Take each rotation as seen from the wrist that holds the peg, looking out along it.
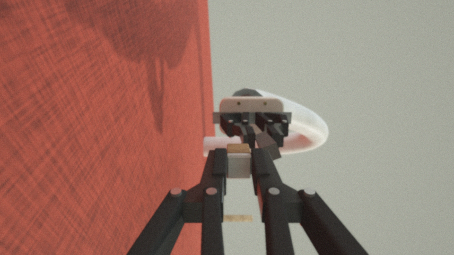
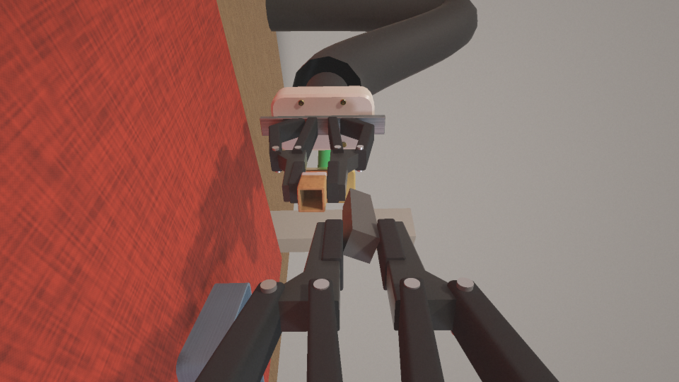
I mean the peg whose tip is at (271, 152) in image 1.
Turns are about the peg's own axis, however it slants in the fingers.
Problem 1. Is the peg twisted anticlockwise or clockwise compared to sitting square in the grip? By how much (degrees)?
clockwise, 21°

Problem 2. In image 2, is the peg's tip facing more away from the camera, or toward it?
away
